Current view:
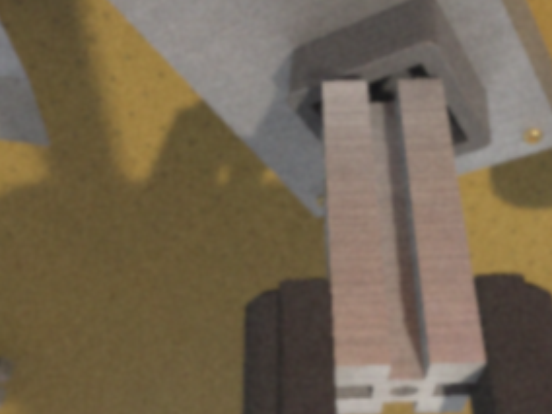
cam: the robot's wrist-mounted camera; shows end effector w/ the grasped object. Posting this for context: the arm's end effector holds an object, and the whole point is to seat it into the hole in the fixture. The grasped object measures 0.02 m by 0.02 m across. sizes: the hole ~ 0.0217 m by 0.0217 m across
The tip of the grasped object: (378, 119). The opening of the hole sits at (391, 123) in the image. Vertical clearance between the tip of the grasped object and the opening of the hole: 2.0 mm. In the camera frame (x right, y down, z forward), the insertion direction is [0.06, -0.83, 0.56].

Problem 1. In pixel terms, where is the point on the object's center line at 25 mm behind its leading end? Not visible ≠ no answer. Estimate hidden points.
(389, 238)
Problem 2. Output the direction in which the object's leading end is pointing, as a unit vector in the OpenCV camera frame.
[-0.03, -0.86, 0.52]
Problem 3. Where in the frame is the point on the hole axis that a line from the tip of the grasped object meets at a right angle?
(391, 131)
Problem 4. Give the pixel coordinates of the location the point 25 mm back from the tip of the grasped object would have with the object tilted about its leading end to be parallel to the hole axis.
(376, 234)
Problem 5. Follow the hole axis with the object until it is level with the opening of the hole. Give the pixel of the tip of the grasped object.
(378, 111)
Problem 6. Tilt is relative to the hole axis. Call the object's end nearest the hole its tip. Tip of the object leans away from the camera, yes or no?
No
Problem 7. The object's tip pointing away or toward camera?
toward
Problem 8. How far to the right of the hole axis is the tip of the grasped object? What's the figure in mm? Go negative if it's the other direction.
-2
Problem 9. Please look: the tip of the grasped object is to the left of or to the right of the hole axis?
left
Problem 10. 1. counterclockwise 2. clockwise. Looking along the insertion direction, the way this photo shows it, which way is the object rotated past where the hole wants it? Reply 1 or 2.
2
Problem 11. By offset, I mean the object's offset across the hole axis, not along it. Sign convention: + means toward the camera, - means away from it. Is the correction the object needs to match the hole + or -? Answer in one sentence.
The correction is -.
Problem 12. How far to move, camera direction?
3 mm away from the camera.
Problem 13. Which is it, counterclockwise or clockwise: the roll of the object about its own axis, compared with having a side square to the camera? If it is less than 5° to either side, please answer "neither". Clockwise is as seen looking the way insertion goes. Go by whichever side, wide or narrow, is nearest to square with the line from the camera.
clockwise
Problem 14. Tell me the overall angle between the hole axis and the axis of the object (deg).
6°
